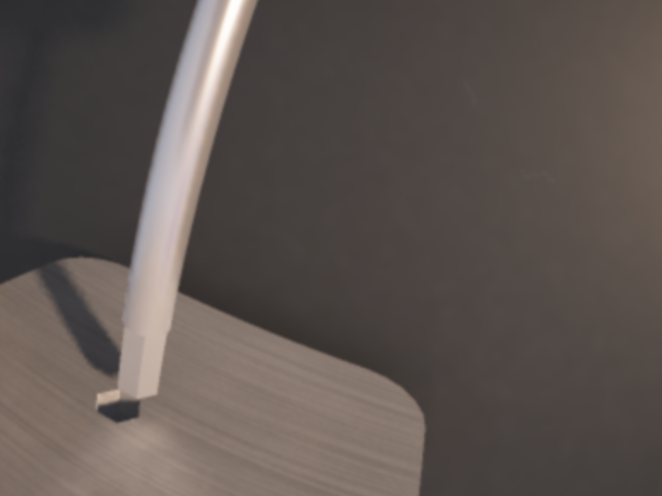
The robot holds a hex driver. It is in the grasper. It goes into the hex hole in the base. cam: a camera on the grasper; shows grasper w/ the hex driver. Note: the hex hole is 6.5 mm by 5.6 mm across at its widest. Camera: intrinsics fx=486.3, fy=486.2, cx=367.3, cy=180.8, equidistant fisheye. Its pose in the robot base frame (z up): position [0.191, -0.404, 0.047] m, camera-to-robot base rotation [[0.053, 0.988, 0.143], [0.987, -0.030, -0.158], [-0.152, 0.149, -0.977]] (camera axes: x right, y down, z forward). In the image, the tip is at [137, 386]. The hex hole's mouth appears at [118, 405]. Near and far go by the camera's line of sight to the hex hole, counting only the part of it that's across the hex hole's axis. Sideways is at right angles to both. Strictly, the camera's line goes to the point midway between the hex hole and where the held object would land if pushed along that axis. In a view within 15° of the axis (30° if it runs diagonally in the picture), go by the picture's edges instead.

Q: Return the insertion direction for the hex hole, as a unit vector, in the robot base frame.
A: [0.93, -0.36, 0.00]
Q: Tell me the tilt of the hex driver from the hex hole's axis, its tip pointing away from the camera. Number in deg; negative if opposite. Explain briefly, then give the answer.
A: Tip at [137, 386]
30 mm back along its center line: [179, 159]
If it were straight, that would be at [173, 158]
The difference has a component of 0.2 px away from the camera
At about 2.47 px/mm, that's 0.2 / 2.47 = 0.1 mm
Its rear end leans asin(0.1 / 30) = 0° that way
Answer: 0
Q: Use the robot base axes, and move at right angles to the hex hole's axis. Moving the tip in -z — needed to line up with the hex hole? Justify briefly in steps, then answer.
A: Move right ≈ -2.3 mm, along [0.31, 0.81, -0.50]
Move away from the camera ≈ -1.4 mm, along [-0.18, -0.47, -0.86]
z: -2.3 × -0.5 + -1.4 × -0.86 = 2.4 mm
Answer: no
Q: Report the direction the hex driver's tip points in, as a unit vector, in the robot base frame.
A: [0.93, -0.37, 0.01]
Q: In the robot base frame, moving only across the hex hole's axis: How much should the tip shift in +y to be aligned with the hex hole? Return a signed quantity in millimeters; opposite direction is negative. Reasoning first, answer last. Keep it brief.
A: Move right ≈ -2.3 mm, along [0.31, 0.81, -0.50]
Move away from the camera ≈ -1.4 mm, along [-0.18, -0.47, -0.86]
y: -2.3 × 0.81 + -1.4 × -0.47 = -1.2 mm
Answer: -1.2
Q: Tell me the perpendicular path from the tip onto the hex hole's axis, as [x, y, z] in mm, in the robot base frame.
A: [-0.4, -1.2, 2.4]
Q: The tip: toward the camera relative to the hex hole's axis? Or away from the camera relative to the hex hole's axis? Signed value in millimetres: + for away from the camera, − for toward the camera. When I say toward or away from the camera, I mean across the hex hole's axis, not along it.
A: 1.4
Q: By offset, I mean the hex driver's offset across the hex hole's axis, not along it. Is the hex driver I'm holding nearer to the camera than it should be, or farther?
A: It's farther than it should be.
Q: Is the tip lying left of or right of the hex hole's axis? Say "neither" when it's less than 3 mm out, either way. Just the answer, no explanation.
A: neither
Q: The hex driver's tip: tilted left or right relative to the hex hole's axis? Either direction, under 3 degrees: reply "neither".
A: neither
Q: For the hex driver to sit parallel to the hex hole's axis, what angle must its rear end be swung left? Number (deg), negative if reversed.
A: 1
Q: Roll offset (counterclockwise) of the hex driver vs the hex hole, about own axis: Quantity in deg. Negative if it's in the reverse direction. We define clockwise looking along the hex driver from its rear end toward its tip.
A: 0
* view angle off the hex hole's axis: 47 degrees
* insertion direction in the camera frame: [-0.30, 0.93, 0.19]
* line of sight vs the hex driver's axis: 49 degrees
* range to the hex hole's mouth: 6.6 cm
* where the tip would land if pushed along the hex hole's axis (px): [136, 400]
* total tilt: 1 degree
